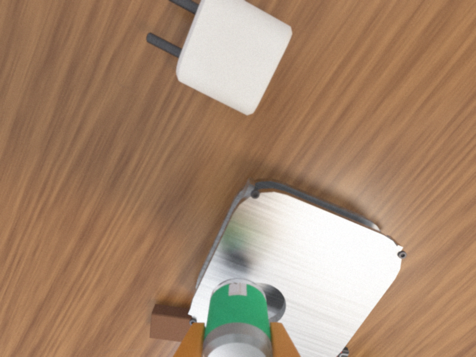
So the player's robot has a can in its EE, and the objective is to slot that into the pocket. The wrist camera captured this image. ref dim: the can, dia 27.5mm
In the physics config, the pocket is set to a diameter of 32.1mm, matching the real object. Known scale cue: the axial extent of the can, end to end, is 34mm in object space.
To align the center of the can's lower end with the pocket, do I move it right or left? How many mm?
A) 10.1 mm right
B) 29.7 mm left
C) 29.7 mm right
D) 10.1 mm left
A
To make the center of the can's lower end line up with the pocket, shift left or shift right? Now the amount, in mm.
Right, 10.1 mm
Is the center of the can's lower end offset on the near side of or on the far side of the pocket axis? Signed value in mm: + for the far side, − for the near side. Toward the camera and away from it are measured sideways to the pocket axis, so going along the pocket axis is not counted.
-17.0
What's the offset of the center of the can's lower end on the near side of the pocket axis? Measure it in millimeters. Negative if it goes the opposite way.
17.0
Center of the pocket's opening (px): (257,306)
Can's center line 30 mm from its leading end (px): (237,355)
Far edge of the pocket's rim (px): (258,328)
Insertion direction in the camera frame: [0.01, -0.30, 0.95]
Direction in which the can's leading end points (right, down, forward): [0.01, -0.30, 0.95]
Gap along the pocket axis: 12.6 mm
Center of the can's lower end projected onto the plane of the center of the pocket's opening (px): (238,281)
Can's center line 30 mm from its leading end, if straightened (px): (237,355)
